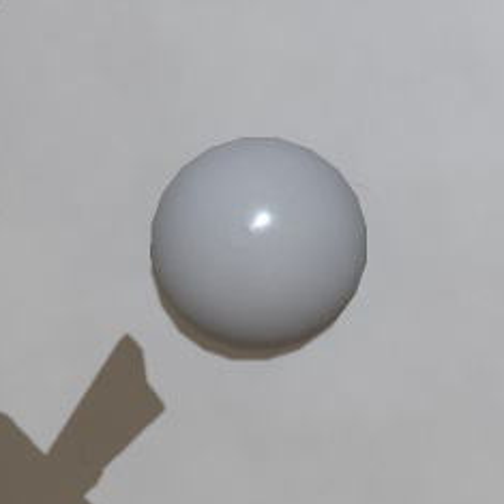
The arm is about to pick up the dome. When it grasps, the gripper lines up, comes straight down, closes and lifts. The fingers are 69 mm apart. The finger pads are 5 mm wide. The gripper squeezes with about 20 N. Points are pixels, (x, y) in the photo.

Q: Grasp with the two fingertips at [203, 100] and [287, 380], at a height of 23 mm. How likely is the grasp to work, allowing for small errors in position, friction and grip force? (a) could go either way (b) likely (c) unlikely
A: c
